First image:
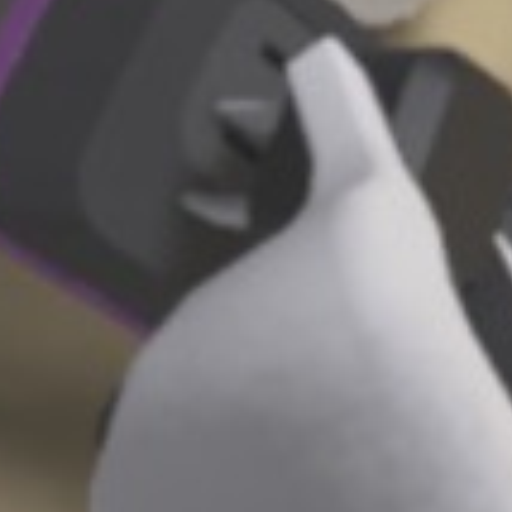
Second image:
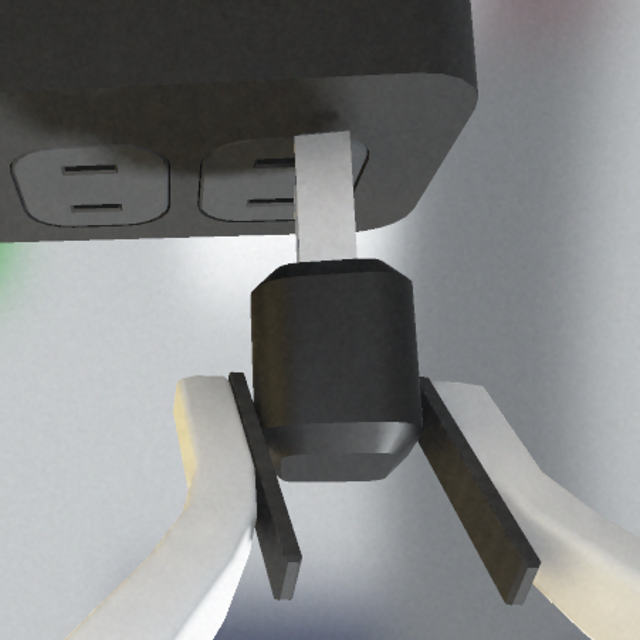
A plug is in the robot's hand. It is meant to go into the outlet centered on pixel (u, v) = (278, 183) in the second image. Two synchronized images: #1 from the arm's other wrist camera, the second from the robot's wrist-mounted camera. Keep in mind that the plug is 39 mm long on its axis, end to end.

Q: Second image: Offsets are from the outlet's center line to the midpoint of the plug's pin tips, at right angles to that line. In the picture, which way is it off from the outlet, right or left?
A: right

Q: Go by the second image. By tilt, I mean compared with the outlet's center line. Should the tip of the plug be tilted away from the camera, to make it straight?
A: No

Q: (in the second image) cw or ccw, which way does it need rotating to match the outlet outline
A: cw

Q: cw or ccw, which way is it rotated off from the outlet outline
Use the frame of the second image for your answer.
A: ccw

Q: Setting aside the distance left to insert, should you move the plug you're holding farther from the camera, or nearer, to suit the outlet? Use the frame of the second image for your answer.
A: Farther

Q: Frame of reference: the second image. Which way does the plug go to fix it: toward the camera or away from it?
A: Away from the camera, 11 mm.

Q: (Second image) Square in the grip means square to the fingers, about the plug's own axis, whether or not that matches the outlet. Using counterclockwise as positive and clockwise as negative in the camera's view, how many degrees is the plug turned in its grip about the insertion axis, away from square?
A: +14.7°

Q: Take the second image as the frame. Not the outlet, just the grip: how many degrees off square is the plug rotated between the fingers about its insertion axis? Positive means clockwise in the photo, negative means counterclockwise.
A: -14.7°
